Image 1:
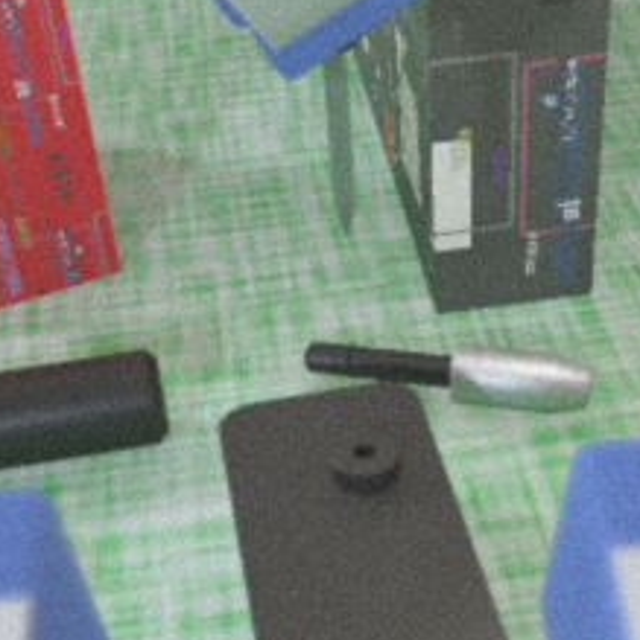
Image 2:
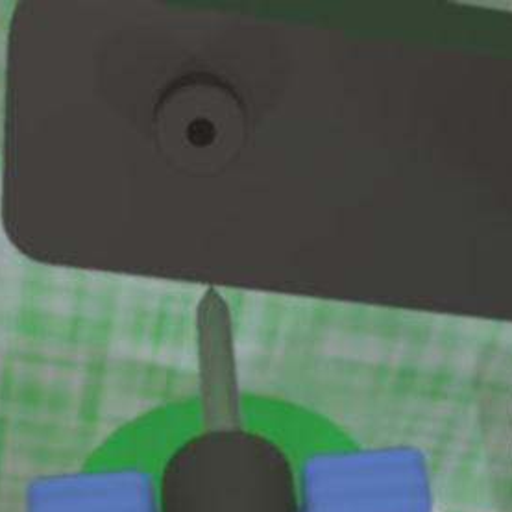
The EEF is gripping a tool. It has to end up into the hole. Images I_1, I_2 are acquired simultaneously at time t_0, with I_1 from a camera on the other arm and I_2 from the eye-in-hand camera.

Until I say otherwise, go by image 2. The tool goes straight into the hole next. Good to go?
Yes. It's lined up and straight, so guide it straight in.
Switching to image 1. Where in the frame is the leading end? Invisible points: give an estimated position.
[347, 236]
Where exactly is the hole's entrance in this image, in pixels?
[364, 451]
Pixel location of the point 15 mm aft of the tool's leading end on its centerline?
[339, 135]
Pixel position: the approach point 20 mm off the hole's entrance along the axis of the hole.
[356, 346]
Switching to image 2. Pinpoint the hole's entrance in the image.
[200, 132]
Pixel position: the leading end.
[210, 288]
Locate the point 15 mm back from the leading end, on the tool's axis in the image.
[218, 376]
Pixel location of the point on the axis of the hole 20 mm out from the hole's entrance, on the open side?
[206, 203]
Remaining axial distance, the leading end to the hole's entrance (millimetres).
38.3 mm
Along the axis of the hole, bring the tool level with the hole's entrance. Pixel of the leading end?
[199, 132]
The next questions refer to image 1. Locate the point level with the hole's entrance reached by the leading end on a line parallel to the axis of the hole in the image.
[363, 450]
